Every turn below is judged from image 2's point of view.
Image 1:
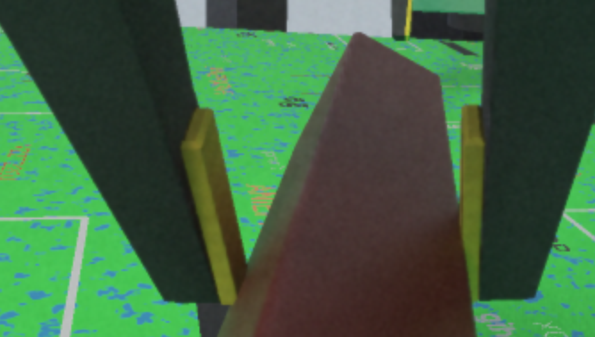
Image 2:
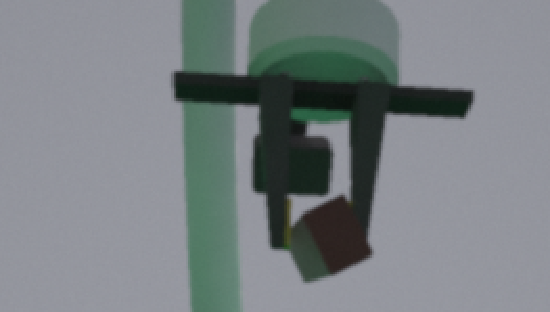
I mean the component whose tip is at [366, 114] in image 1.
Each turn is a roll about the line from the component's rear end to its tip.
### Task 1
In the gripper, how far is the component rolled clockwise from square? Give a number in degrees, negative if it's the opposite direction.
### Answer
-30
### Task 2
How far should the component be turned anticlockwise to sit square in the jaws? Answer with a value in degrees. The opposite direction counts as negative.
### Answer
-30
